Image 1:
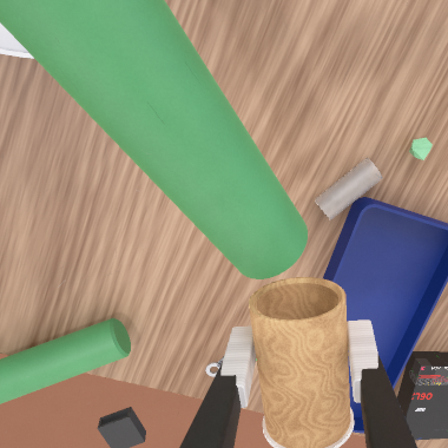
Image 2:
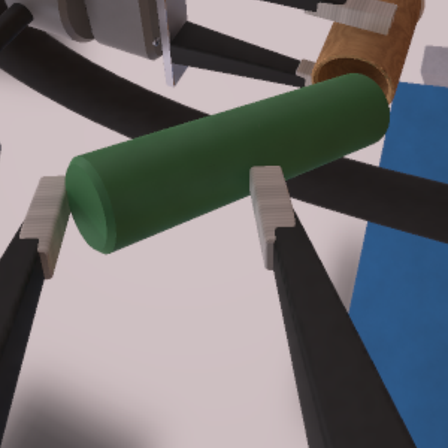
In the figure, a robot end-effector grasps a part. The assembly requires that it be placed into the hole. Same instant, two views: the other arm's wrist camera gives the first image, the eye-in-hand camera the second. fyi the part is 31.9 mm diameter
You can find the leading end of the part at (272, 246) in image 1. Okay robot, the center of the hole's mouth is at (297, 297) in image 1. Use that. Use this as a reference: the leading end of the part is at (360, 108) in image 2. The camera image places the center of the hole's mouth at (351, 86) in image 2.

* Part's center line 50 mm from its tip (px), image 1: (201, 155)
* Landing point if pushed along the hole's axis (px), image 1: (276, 289)
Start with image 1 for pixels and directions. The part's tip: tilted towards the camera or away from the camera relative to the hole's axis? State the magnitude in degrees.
Away, 30°
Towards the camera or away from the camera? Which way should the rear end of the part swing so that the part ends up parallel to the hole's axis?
Away
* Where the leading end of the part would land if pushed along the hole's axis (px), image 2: (371, 78)
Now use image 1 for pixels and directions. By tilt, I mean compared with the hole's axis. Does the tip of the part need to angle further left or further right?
Further left
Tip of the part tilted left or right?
Right
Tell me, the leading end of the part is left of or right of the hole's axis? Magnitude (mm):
Left, 8 mm
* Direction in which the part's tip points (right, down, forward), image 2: [0.82, -0.24, 0.52]
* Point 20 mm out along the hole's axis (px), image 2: (339, 117)
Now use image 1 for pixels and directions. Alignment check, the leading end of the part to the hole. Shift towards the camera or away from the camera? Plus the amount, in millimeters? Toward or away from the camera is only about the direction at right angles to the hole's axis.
Towards, 8 mm
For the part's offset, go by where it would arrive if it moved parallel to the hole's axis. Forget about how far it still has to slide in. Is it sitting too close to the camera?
No
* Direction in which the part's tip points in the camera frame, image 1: [0.37, 0.49, 0.79]
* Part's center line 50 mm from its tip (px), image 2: (276, 138)
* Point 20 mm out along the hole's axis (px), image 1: (292, 249)
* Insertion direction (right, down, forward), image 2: [0.42, -0.73, 0.54]
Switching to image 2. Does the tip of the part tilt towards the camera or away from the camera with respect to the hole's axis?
Away
